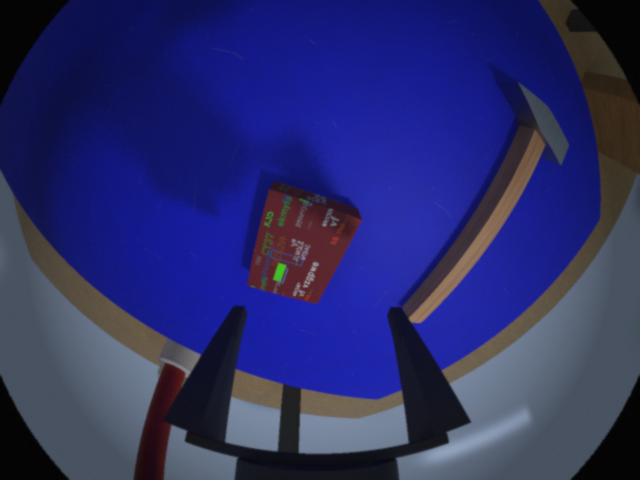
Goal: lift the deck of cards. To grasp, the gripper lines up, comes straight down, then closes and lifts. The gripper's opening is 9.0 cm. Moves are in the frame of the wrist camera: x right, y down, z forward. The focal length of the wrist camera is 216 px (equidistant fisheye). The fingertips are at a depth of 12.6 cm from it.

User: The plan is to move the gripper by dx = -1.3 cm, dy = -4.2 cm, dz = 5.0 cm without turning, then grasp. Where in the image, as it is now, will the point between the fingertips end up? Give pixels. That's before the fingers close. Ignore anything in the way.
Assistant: (302, 243)

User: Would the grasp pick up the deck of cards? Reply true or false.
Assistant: true
